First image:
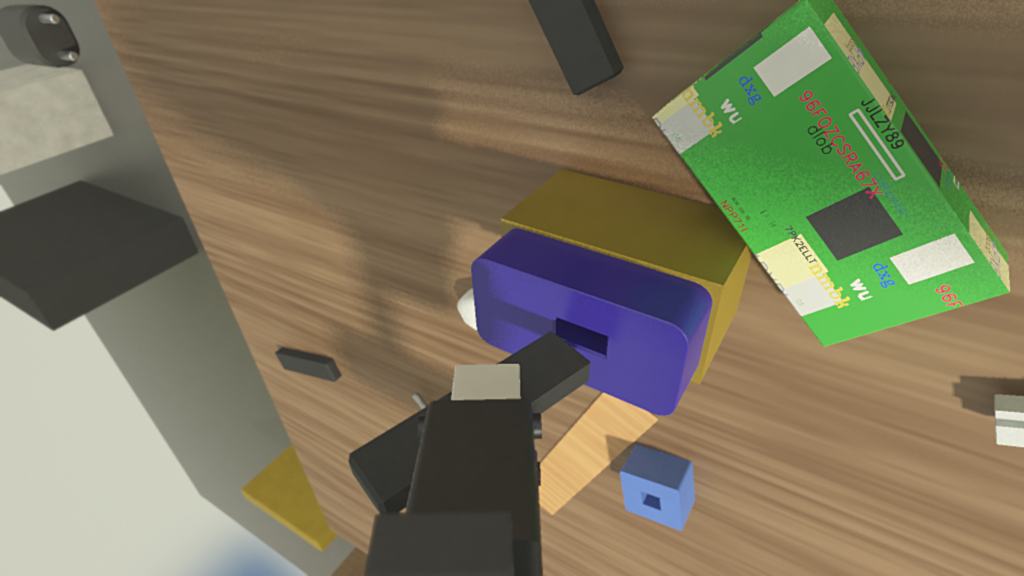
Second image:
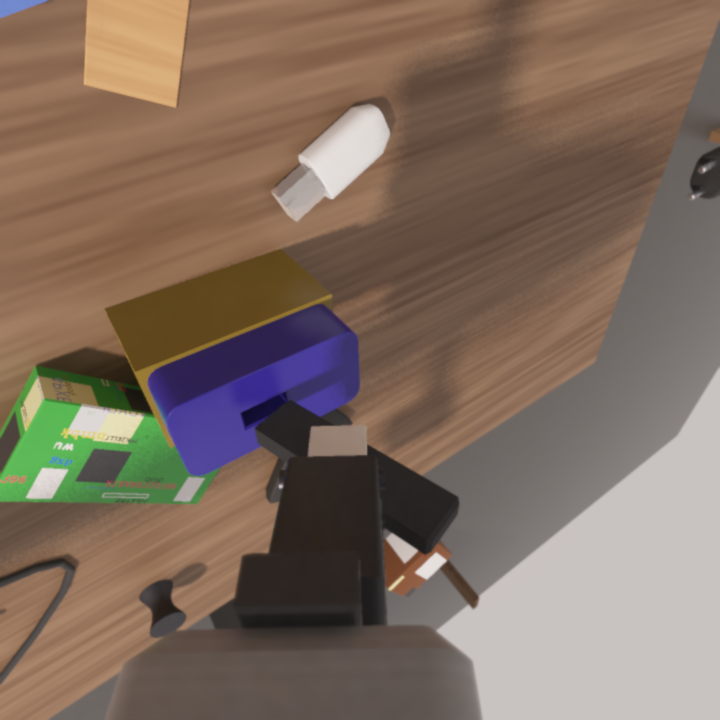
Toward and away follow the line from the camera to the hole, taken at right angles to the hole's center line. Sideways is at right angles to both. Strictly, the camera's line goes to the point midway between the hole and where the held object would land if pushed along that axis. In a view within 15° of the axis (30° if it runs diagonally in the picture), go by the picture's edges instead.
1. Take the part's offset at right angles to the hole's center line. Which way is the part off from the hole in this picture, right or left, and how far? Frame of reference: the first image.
Right, 1 mm

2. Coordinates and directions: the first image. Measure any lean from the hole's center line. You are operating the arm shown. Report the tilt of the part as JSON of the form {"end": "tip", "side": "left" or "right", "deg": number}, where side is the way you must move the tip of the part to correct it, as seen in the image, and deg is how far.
{"end": "tip", "side": "left", "deg": 16}

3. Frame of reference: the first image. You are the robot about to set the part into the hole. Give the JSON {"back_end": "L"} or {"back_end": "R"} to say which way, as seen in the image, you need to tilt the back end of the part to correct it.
{"back_end": "R"}

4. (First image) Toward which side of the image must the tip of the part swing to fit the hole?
Left

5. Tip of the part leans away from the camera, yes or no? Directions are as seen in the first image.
No

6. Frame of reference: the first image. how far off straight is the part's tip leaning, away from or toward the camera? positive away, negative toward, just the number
-9°

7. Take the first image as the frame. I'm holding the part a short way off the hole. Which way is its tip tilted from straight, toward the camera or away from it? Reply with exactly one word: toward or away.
toward

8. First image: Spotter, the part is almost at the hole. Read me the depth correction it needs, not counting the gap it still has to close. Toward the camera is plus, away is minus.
+1 mm

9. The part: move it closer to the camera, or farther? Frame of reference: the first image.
Closer

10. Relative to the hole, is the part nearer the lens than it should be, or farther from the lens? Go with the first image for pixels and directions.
Farther
